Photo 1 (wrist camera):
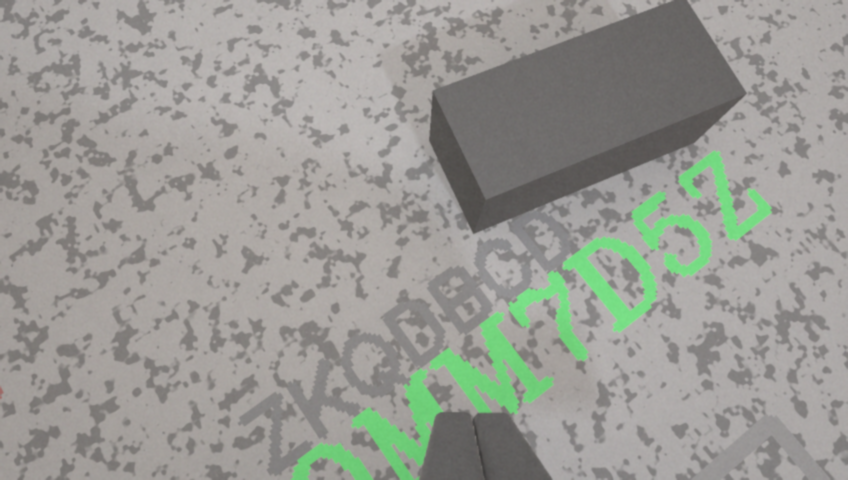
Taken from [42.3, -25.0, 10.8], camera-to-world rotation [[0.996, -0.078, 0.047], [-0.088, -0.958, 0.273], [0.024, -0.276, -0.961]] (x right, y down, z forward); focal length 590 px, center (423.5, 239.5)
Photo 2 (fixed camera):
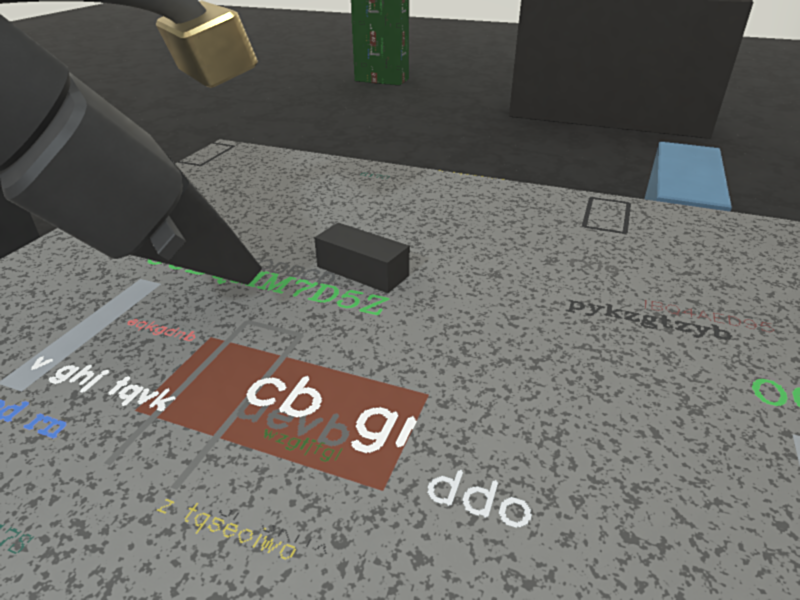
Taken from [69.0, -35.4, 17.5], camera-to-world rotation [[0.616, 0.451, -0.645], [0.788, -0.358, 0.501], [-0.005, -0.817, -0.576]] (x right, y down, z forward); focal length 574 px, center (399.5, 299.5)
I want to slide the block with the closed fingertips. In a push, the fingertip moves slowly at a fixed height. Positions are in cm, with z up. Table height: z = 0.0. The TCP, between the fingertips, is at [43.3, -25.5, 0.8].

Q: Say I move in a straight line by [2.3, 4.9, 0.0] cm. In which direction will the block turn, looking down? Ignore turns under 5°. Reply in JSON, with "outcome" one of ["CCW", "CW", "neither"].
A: {"outcome": "CW"}

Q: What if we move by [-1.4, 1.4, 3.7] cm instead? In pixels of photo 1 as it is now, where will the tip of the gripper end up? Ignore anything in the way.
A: [357, 335]

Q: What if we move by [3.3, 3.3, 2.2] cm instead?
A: [688, 181]
